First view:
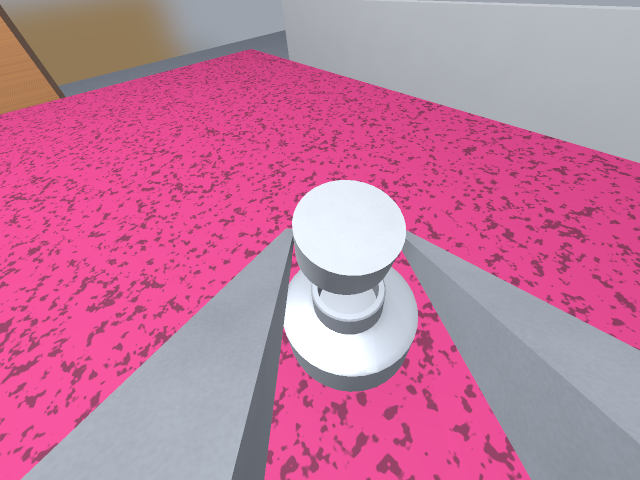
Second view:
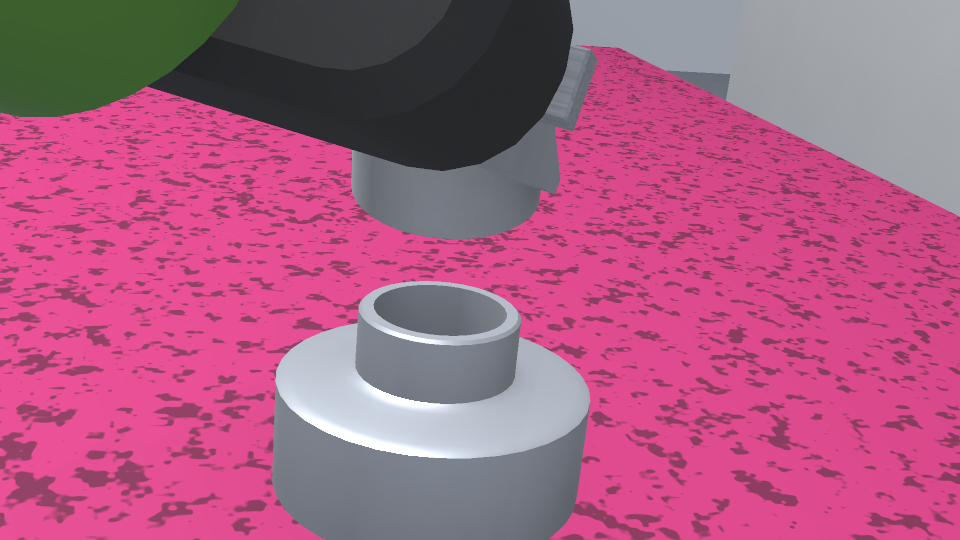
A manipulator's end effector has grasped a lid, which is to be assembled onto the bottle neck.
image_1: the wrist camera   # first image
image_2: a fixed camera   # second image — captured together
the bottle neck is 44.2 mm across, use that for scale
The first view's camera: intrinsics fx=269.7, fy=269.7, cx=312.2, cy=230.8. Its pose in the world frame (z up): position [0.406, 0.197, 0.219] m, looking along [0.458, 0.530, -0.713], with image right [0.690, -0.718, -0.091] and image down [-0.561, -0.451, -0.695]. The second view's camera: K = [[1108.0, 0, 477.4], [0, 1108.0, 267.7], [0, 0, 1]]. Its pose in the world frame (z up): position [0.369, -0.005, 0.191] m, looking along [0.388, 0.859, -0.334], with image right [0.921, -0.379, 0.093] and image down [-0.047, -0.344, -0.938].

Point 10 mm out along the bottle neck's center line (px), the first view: (347, 276)
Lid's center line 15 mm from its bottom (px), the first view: (346, 232)
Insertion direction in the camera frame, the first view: [0.09, 0.69, 0.71]
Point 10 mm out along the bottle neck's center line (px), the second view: (443, 274)
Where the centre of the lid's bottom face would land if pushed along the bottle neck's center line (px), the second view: (435, 305)
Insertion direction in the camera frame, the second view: [-0.09, 0.94, 0.33]
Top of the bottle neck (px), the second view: (440, 309)

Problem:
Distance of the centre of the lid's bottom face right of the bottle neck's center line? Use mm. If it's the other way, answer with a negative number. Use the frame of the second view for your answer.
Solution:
-1.3

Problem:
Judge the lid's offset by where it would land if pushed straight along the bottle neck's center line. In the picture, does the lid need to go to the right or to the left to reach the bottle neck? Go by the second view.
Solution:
It needs to go to the right.
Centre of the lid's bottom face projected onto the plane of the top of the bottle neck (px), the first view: (343, 283)
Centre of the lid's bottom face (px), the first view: (343, 248)

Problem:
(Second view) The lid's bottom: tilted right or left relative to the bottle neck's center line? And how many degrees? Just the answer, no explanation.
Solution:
0°
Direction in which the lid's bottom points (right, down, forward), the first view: [0.00, 0.52, 0.85]
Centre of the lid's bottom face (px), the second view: (445, 189)

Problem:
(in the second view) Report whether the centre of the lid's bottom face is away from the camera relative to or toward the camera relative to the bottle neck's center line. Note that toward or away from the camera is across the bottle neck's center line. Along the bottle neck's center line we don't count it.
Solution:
Away

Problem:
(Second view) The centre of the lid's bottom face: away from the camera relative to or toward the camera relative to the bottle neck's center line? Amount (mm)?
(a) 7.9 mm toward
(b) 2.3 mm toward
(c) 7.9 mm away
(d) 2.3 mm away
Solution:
d
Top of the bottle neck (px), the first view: (347, 285)

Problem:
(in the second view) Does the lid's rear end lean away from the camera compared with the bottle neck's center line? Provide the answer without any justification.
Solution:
No

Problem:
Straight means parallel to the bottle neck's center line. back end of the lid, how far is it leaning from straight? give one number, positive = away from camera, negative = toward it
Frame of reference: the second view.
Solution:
-14°
